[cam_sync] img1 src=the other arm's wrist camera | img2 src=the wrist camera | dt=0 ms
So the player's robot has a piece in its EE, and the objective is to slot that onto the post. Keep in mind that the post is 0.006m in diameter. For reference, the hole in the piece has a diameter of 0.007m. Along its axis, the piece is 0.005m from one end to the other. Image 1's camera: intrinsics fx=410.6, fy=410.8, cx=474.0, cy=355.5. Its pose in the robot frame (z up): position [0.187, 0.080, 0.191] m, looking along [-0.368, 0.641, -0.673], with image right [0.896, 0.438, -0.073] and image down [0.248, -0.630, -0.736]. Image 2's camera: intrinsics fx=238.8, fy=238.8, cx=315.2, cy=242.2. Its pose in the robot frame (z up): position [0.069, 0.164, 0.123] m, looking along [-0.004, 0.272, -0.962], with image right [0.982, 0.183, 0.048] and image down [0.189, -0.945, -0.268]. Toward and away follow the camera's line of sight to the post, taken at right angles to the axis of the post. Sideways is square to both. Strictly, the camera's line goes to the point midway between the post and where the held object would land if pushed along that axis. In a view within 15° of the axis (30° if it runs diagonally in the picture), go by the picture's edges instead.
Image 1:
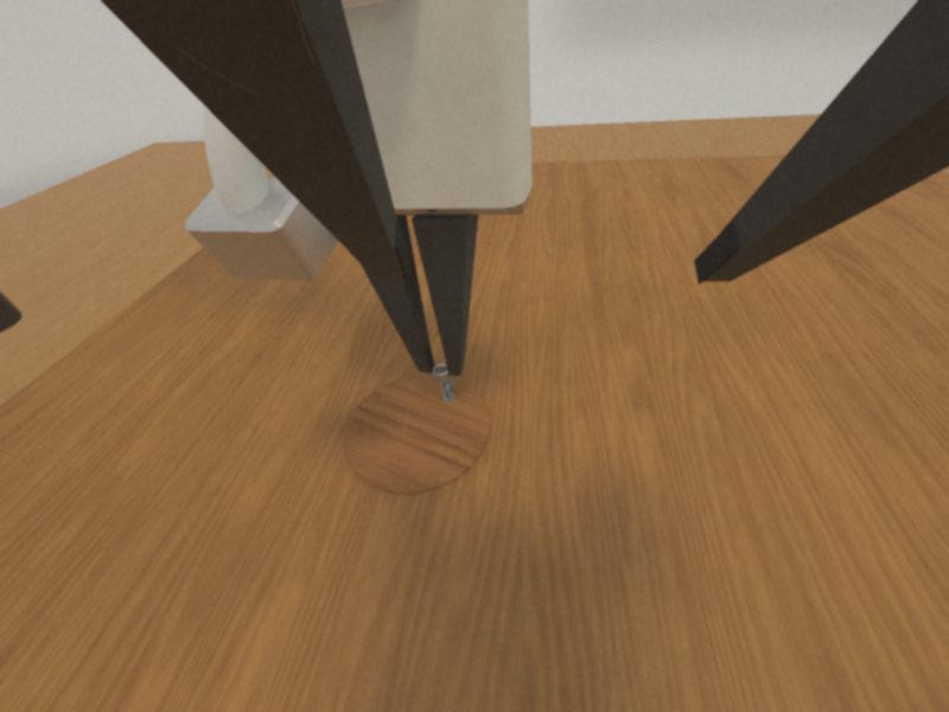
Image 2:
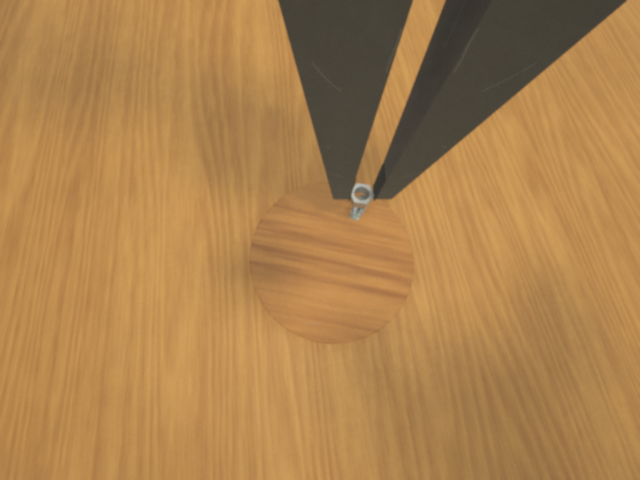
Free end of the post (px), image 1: (445, 378)
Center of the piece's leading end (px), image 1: (442, 376)
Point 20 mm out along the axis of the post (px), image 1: (441, 352)
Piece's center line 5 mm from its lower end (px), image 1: (441, 369)
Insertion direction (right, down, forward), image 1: [0.07, 0.74, 0.67]
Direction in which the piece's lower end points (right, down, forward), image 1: [0.11, 0.77, 0.63]
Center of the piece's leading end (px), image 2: (359, 199)
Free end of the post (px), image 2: (363, 200)
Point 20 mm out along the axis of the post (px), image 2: (375, 177)
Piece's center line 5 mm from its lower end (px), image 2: (361, 193)
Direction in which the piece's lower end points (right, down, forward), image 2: [0.00, 0.31, 0.95]
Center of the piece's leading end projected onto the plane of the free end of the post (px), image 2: (359, 200)
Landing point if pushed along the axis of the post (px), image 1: (442, 377)
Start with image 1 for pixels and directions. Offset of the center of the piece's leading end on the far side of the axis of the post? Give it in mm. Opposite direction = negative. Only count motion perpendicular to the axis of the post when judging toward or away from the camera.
0.9
